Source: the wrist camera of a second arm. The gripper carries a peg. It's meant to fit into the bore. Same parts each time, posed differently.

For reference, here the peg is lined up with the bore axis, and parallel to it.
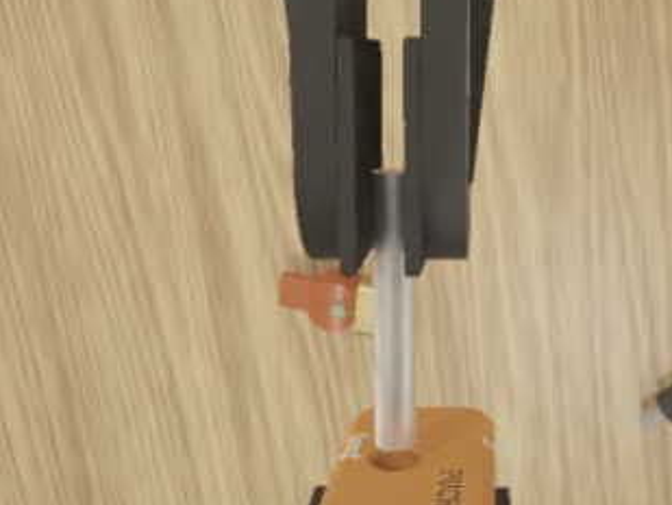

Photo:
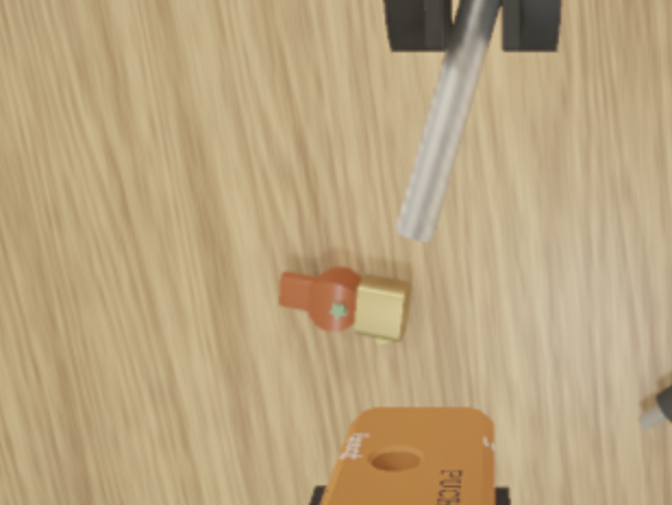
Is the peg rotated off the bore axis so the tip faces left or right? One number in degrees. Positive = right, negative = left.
-16

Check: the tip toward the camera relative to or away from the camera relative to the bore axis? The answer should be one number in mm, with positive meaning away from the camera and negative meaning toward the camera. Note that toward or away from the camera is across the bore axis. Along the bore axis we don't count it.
4.7
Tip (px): [414, 234]
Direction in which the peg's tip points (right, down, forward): [-0.28, 0.95, 0.12]
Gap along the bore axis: 25.0 mm

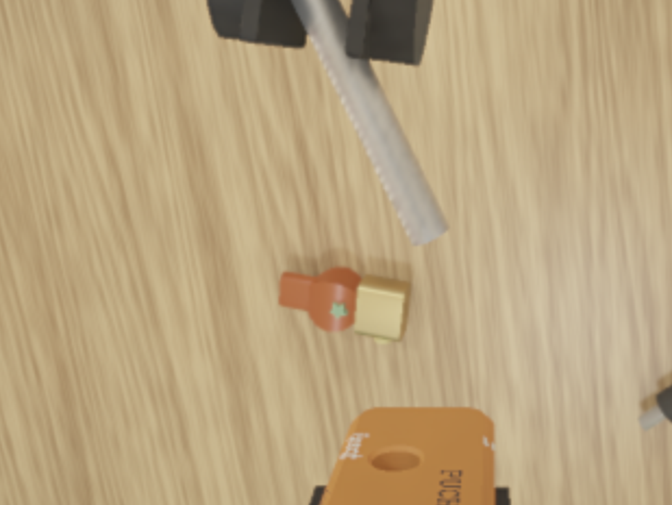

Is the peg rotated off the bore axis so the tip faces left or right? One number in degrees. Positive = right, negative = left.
25

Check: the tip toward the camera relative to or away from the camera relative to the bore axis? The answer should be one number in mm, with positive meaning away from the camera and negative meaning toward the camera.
-0.5
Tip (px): [431, 235]
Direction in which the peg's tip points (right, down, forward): [0.42, 0.89, 0.15]
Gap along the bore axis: 25.9 mm

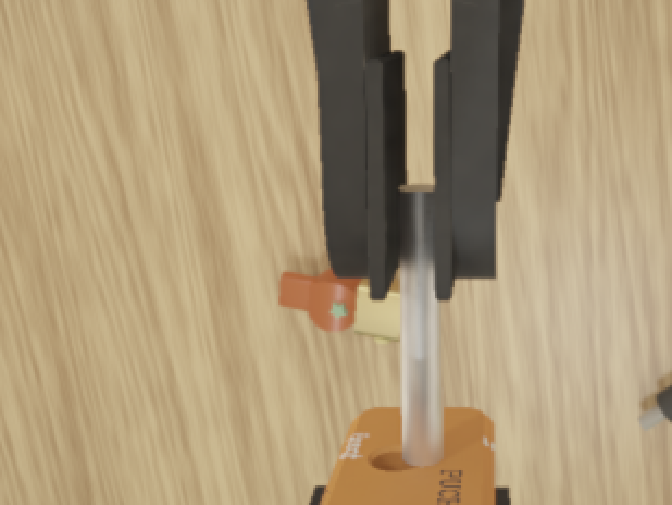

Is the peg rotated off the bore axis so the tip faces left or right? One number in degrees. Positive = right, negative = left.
0

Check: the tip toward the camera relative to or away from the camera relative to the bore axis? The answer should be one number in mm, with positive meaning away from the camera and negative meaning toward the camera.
-0.4
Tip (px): [423, 456]
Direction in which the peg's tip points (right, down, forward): [0.00, 0.99, 0.14]
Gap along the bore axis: 0.2 mm

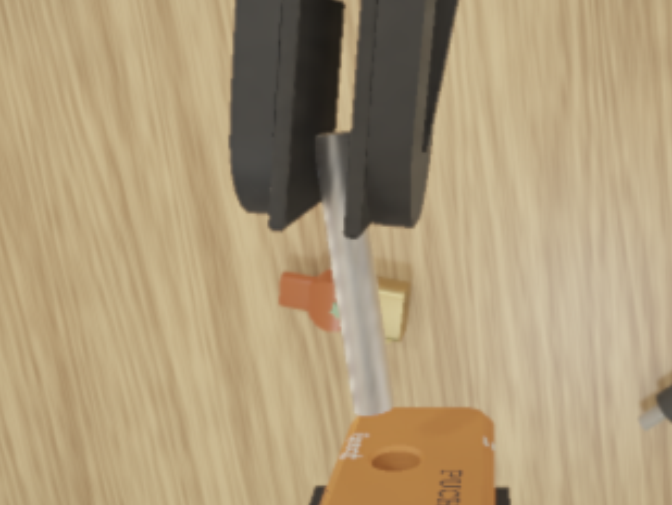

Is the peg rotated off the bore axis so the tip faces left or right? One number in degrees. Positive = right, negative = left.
8

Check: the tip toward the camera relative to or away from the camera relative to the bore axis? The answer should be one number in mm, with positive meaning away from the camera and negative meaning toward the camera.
-0.7
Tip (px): [374, 406]
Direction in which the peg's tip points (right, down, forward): [0.13, 0.99, 0.10]
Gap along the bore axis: 6.5 mm

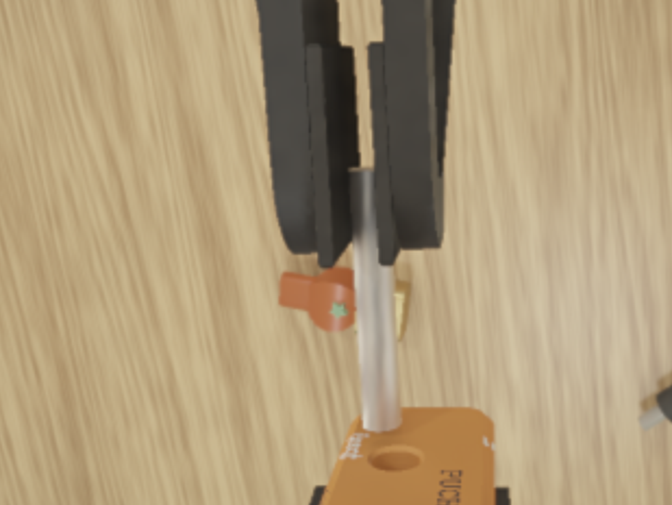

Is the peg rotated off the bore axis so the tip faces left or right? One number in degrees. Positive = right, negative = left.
2

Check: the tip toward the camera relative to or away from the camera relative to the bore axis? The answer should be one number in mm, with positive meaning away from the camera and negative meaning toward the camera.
6.6
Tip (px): [382, 423]
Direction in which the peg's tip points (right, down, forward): [0.04, 0.99, 0.10]
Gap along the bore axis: 1.4 mm
